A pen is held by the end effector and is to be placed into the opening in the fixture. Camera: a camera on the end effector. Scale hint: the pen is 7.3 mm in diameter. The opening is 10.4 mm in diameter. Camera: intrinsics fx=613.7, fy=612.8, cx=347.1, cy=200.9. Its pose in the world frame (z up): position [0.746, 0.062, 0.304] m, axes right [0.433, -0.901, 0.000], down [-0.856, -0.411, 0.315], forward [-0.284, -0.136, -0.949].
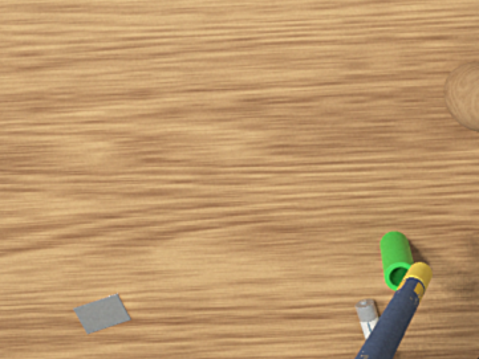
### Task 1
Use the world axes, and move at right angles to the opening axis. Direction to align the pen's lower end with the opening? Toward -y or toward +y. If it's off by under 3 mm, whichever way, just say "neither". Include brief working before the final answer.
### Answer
Move to the right ≈ -7.9 mm, along [0.63, -0.78, 0.00]
Move away from the viewer ≈ 43.6 mm, along [-0.78, -0.63, 0.00]
y: -7.9 × -0.78 + 43.6 × -0.63 = -21.3 mm
Answer: -y
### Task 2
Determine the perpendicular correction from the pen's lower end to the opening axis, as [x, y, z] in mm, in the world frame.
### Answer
[-39.0, -21.1, 0.0]
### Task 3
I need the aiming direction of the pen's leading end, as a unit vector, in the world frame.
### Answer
[0.05, -0.30, -0.95]
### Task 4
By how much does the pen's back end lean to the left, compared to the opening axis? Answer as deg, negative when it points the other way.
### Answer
15
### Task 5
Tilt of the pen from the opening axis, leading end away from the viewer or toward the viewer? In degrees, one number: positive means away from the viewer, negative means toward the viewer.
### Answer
9
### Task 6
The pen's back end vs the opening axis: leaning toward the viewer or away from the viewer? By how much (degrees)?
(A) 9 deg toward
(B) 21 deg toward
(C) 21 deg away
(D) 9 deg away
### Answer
A
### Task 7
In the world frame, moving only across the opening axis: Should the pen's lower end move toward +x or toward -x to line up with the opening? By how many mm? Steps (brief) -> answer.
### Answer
Move to the right ≈ -7.9 mm, along [0.63, -0.78, 0.00]
Move away from the viewer ≈ 43.6 mm, along [-0.78, -0.63, 0.00]
x: -7.9 × 0.63 + 43.6 × -0.78 = -39.0 mm
Answer: -x, 39.0 mm
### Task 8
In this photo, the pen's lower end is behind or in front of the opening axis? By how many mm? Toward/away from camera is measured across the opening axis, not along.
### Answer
in front, 43.6 mm
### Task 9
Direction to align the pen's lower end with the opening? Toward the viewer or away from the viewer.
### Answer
away
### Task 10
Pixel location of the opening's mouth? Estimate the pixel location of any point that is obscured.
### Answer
(400, 277)
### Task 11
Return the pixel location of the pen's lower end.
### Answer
(421, 272)
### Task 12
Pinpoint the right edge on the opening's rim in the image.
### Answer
(411, 275)
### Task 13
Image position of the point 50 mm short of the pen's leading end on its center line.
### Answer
(382, 343)
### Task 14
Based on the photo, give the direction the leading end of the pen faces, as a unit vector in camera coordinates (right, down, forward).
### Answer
[0.29, -0.22, 0.93]
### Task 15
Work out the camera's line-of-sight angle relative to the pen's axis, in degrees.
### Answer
22 deg
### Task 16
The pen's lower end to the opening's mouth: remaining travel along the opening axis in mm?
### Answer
89.8 mm
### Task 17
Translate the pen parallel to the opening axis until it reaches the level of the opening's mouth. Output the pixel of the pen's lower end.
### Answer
(398, 187)
